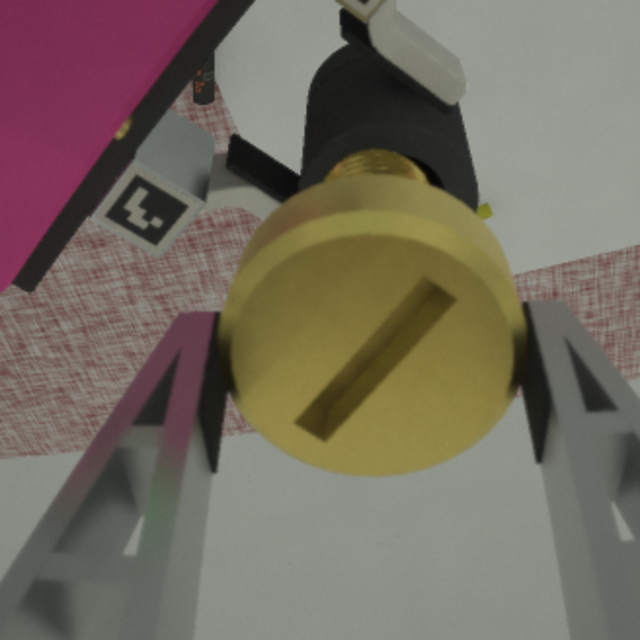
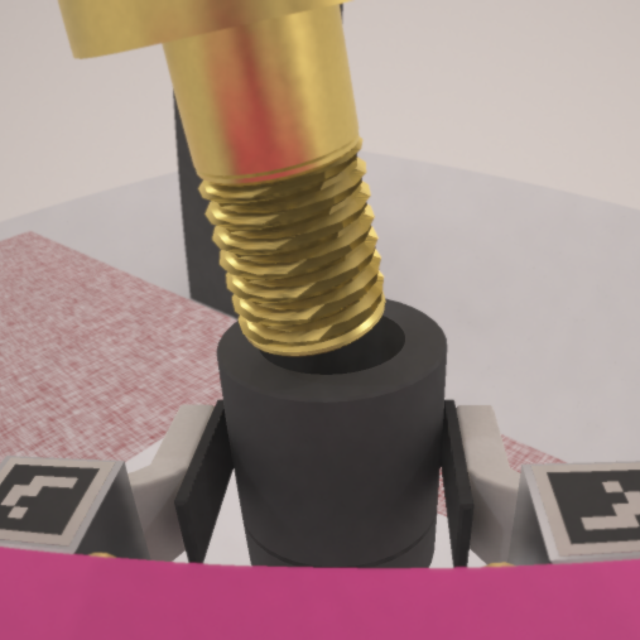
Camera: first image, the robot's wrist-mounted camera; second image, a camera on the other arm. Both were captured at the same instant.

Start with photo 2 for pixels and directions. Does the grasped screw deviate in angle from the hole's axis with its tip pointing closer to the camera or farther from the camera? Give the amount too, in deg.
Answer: 8° farther
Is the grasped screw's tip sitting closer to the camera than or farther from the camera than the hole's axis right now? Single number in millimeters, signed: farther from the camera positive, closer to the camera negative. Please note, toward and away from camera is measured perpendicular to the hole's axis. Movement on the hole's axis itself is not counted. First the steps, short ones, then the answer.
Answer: Photo 2: tip at [314, 314], hole at [331, 337]
Photo 1: tip at [375, 200], hole at [389, 203]
Let g be the gap along the axis, d the offset away from photo 2's camera, and s the offset to the right in photo 2
s ≈ -2.2 mm
In photo 2 it looks 3.2 mm out along the axis: 0.89 g + 0.45 d + 0.01 s = 3.2
In photo 1 it looks -2.3 mm across the axis (right is positive): 0.78 d - 0.62 s = -2.3
Solving: g = 6.0 mm, d = -4.7 mm
Answer: -4.7
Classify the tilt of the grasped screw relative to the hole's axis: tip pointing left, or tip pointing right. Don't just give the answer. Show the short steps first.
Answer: Tip at [314, 314]
30 mm back along its center line: [265, 94]
If it were straight, that would be at [305, 84]
The difference has a component of 38.8 px left
At about 8.74 px/mm, that's 38.8 / 8.74 = 4.4 mm
Its tail end leans asin(4.4 / 30) = 8° that way, so its tip points right
Answer: Right
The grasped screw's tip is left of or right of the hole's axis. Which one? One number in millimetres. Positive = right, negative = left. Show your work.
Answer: Tip at [314, 314], hole at [331, 337]
Gap along the axis ≈ 5.9 mm
Pushed straight in, it lands at [316, 353]
Its miss has a component of 15.8 px left
Scale that way ≈ 7.14 px/mm
Offset = 15.8 / 7.14 = 2.2 mm
Answer: -2.2
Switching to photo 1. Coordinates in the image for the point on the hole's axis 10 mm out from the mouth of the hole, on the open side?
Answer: [391, 234]
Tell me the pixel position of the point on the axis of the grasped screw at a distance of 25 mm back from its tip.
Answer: [374, 260]
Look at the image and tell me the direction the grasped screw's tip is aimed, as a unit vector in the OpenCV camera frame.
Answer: [0.04, -0.44, 0.90]
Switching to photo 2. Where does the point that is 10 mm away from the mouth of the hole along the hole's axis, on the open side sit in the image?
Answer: [328, 272]
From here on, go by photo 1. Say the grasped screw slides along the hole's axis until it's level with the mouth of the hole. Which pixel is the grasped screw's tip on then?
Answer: [375, 182]
